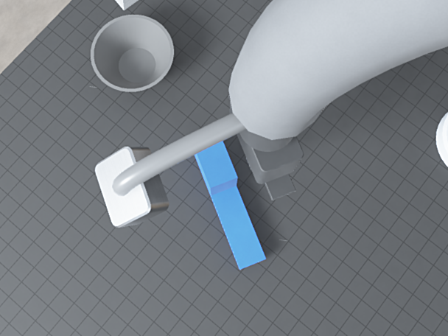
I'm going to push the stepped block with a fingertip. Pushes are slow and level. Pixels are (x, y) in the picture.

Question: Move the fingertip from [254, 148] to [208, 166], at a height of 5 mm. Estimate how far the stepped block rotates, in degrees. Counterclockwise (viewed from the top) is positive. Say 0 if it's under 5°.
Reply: 13
